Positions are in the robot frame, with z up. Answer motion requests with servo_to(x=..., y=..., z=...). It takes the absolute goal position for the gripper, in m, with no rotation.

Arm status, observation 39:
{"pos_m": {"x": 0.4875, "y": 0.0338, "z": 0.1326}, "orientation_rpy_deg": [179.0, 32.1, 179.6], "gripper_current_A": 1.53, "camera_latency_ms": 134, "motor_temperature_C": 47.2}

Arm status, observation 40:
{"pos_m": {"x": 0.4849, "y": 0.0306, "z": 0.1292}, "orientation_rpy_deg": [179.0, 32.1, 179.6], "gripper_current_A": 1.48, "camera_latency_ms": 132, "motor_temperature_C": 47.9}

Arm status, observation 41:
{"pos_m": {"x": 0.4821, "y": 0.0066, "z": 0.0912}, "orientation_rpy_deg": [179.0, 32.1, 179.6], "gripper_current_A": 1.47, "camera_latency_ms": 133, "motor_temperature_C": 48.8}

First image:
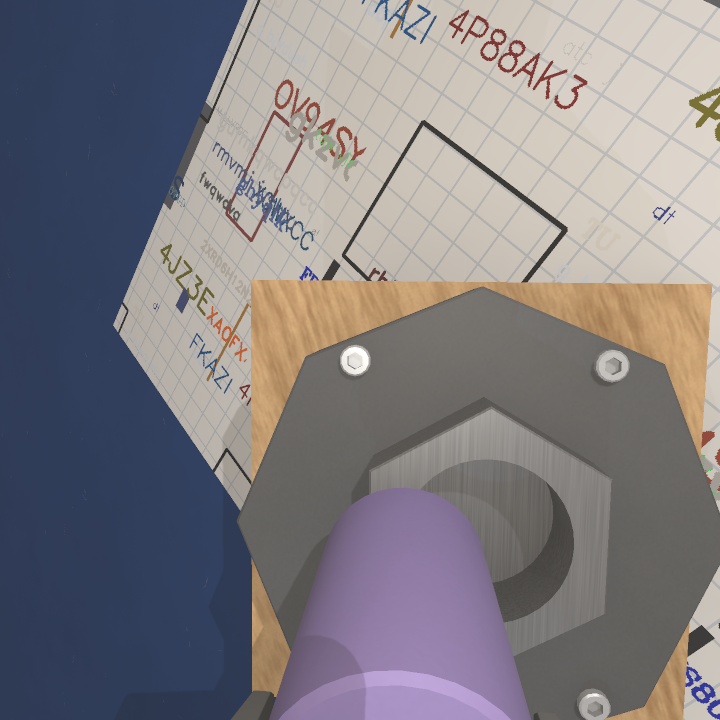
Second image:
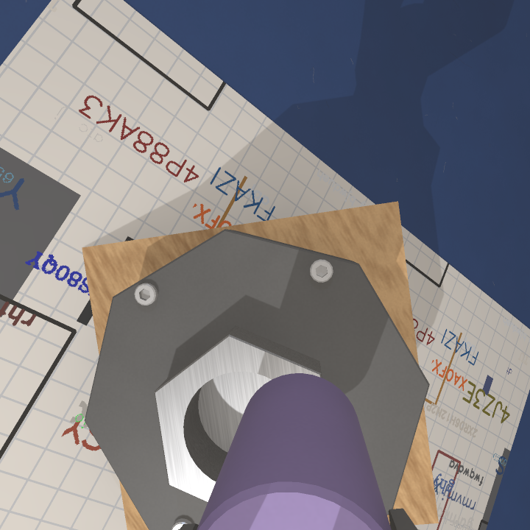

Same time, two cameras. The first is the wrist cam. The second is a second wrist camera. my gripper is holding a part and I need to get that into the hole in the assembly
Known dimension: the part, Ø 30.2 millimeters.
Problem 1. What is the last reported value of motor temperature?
48.8 C

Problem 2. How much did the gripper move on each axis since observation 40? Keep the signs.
{"x": -0.0028, "y": -0.0240, "z": -0.0380}

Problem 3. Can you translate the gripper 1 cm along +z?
servo_to(x=0.4821, y=0.0066, z=0.1012)
